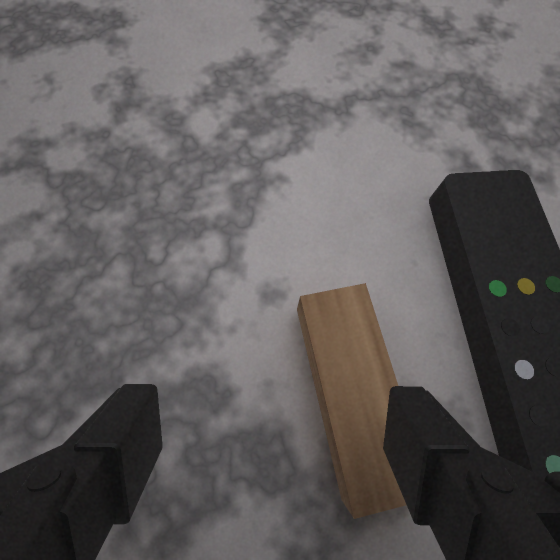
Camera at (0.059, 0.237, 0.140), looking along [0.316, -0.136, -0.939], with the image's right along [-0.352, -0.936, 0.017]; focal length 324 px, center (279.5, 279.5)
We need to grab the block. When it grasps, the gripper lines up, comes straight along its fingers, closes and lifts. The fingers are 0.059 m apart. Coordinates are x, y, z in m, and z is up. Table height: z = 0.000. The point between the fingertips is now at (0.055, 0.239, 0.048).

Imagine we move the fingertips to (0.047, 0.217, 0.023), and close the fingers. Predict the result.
It's held firmly, and lifts cleanly.

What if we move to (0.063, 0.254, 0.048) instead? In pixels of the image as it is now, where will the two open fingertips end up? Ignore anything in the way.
(94, 407) and (318, 408)

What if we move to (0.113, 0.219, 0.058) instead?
(167, 194) and (367, 197)

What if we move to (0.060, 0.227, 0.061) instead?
(183, 377) and (437, 379)
